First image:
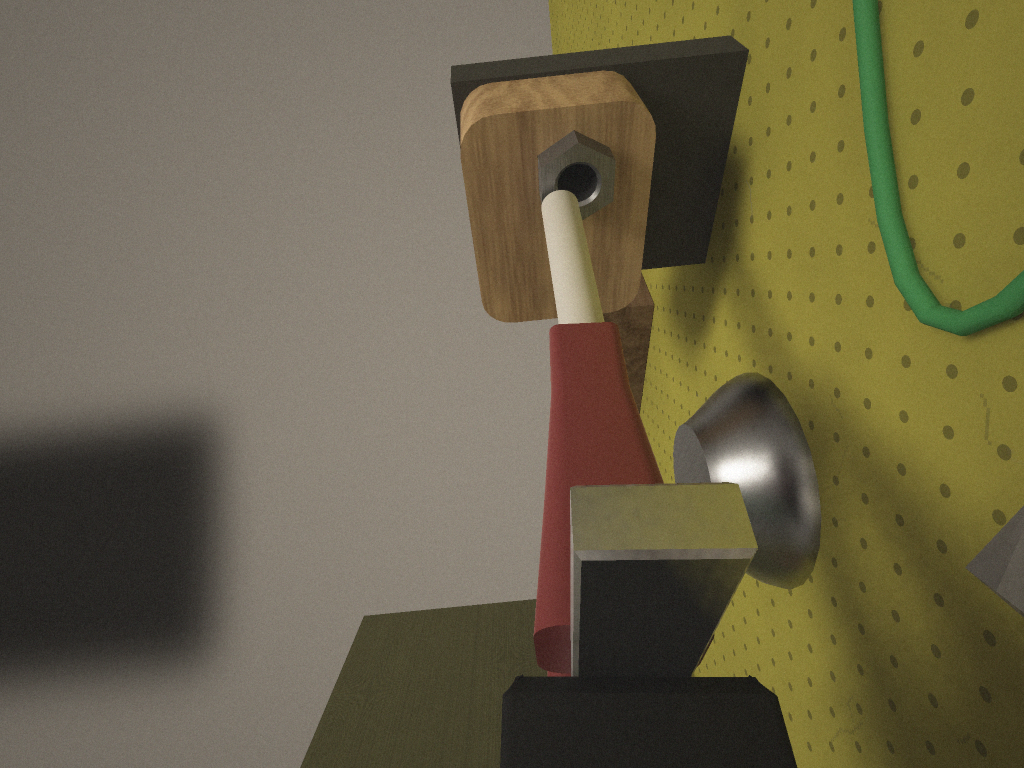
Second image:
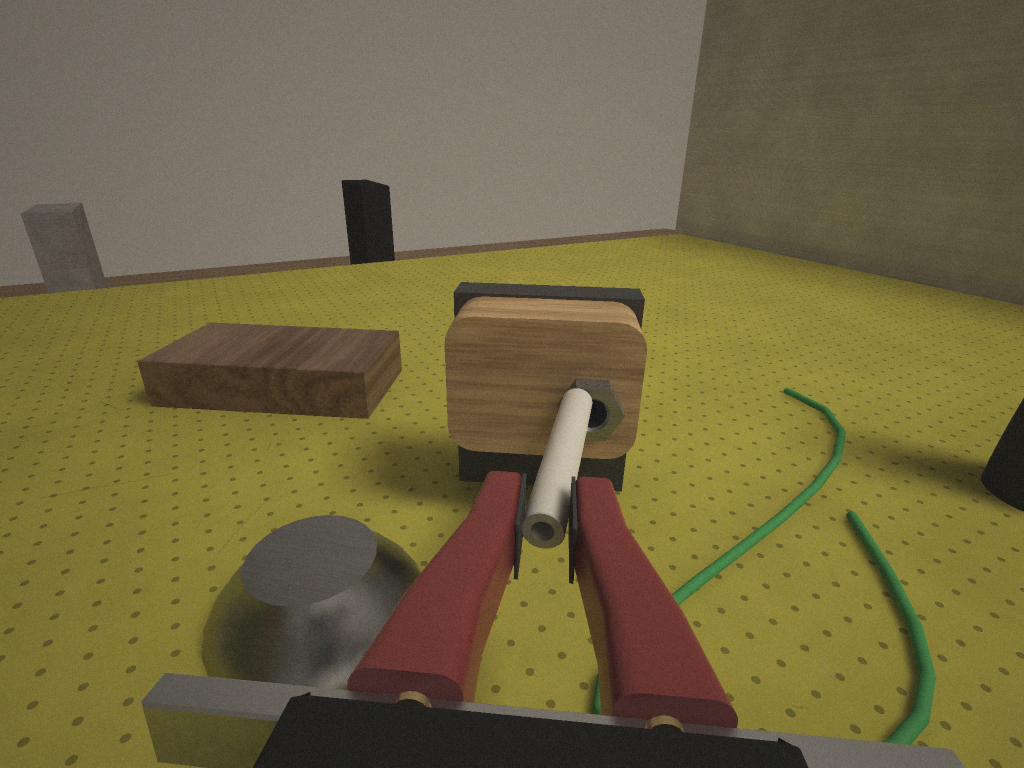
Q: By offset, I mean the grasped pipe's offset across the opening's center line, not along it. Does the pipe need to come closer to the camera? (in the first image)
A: Yes.
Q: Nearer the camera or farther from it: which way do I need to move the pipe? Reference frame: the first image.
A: Nearer the camera.
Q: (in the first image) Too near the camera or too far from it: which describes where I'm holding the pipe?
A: Too far from it.
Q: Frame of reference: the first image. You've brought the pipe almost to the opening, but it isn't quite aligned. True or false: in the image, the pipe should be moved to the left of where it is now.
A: False
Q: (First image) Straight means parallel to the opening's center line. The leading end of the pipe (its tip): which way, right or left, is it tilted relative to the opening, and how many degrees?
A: Right, 3°
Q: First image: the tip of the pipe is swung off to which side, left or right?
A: right
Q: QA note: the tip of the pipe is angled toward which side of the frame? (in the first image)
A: Right
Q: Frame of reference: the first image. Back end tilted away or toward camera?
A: away
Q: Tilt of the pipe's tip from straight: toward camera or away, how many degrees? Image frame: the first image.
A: Toward, 7°
